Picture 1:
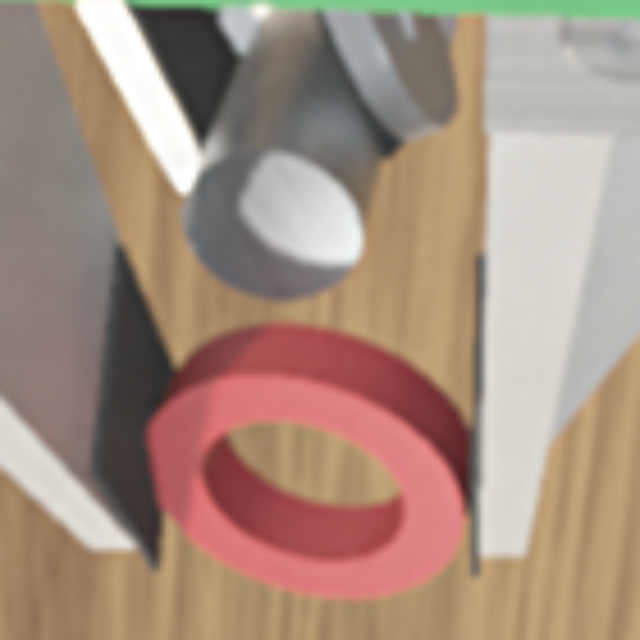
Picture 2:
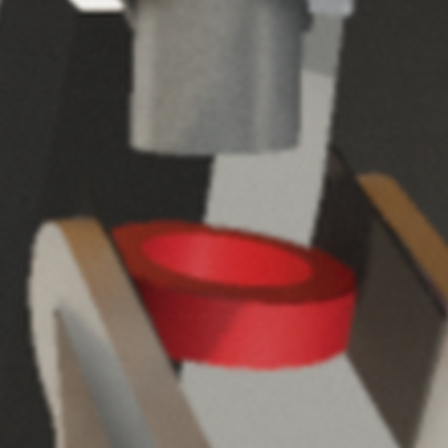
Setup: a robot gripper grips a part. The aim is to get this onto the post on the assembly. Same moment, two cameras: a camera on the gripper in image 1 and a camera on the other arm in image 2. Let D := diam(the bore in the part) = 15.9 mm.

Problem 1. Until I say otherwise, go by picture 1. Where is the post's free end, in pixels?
(271, 228)
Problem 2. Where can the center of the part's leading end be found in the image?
(323, 437)
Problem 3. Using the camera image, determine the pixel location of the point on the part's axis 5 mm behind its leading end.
(306, 484)
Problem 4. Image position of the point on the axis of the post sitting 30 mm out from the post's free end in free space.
(183, 484)
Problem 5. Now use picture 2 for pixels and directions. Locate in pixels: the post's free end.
(216, 143)
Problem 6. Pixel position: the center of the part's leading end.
(227, 258)
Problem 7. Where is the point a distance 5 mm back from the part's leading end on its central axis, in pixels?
(218, 312)
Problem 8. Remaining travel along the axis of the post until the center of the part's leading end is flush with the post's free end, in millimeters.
12.2 mm
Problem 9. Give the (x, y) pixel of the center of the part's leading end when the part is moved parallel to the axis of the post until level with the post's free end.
(231, 126)
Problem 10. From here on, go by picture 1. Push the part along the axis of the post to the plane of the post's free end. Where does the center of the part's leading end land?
(348, 341)
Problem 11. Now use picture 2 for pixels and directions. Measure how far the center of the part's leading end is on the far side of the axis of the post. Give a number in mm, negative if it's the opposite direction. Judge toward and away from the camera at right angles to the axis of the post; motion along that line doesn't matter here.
12.2
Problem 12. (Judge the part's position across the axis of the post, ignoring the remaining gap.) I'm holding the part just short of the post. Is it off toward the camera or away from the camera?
It's off away from the camera.
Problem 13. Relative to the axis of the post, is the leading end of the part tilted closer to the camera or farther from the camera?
Closer
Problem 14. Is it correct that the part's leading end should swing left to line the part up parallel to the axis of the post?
Yes
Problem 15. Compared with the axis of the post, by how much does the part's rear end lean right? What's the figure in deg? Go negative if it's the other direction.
-8
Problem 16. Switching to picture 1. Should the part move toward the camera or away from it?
toward
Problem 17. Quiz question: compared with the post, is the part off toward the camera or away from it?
Away from it
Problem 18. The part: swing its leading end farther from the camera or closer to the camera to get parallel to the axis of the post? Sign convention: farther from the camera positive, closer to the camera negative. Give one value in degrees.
8
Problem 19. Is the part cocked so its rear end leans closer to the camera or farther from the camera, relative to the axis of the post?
Farther
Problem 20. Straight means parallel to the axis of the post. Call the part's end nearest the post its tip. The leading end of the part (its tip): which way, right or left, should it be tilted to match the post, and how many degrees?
Left, 4°
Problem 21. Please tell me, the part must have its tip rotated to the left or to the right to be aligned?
To the left.
